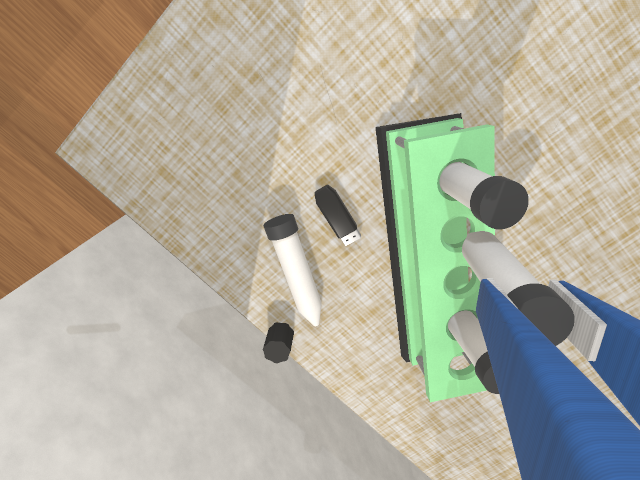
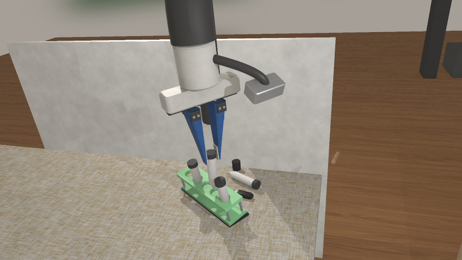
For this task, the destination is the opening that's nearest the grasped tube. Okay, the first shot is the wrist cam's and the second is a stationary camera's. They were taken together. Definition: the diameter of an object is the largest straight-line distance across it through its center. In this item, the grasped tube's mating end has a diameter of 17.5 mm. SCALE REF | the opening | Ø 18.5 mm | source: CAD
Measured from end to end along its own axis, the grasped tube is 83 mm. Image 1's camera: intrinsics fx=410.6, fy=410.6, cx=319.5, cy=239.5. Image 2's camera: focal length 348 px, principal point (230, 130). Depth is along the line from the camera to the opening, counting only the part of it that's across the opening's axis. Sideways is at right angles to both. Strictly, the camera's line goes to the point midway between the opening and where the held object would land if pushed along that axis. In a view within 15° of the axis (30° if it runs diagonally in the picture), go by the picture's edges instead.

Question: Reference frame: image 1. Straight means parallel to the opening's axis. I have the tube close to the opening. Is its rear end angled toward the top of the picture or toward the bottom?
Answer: Bottom

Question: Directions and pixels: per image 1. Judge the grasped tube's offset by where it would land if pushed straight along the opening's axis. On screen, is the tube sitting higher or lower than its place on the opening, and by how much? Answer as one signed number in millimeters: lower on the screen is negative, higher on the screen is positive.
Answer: +2.4 mm

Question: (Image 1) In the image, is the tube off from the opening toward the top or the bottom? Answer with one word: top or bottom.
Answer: top

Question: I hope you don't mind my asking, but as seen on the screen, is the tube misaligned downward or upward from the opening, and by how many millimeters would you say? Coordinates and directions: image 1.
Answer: Upward, 2.4 mm

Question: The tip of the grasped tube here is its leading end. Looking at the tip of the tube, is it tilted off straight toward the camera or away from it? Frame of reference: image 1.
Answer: Away
